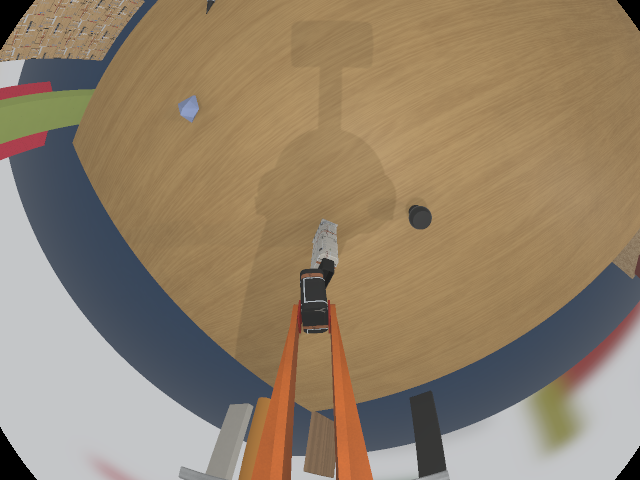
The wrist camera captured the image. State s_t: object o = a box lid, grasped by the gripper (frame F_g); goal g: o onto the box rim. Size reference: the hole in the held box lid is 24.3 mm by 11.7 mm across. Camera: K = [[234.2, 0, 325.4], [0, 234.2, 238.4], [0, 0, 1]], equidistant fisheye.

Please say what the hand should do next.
Swing the box lid's back end 7 degrees to the left and 8 degrees toward the viewer, pivoting on its leading end. Twist it 22 degrees clockwise, as seen from its back end. Move the box lid 8 mm to the right and 2 mm away from the viewer. Then push it straight on.

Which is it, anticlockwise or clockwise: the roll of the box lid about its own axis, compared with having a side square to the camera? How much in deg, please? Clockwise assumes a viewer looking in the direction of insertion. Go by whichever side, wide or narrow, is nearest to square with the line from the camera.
1 degree clockwise

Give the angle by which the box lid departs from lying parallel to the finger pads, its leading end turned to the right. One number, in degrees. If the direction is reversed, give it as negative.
-5
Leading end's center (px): (312, 282)
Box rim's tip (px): (323, 280)
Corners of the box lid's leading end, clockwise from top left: (299, 269), (323, 267), (323, 294), (302, 296)
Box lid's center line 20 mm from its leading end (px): (313, 304)
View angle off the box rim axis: 37 degrees
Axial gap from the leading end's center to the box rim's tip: 6 mm
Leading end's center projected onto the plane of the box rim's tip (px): (312, 277)
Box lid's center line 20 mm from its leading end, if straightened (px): (310, 301)
